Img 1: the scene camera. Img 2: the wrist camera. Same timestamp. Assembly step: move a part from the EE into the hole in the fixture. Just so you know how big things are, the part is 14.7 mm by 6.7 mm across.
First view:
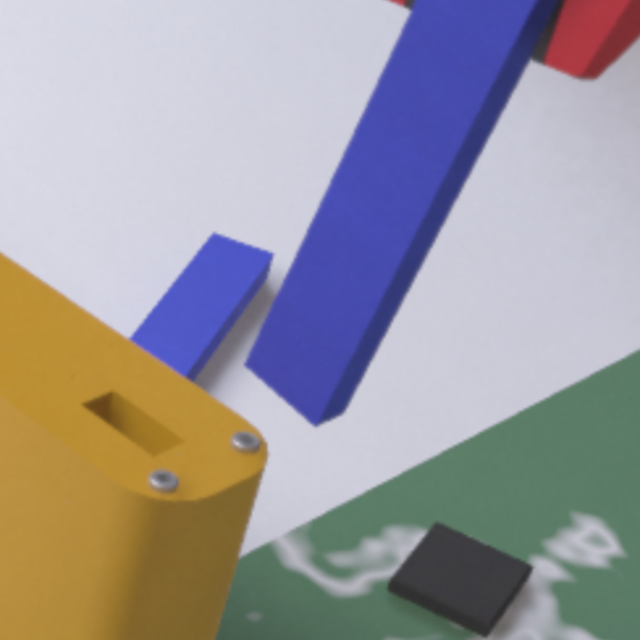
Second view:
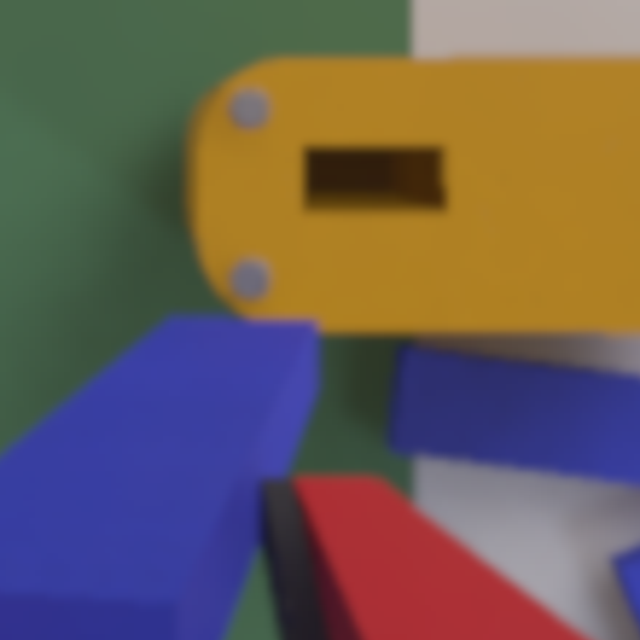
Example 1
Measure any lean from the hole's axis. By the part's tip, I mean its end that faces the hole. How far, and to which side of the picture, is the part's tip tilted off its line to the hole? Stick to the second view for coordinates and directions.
9° to the right

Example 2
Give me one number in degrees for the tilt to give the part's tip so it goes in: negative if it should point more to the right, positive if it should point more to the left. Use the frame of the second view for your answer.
+9°

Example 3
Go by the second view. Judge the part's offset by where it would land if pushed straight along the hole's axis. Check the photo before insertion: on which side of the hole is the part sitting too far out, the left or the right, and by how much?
The left, 14.3 mm

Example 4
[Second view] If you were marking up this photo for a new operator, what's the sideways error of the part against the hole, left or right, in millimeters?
Left, 14.3 mm

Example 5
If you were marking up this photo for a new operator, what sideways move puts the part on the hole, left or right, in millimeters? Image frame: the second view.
Right, 14.3 mm

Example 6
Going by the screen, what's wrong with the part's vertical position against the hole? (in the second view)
It's low

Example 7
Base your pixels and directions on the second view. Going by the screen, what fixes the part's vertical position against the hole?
Bring it higher

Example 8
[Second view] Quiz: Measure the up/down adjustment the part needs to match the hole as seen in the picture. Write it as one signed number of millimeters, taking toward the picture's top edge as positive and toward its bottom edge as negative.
+17.1 mm
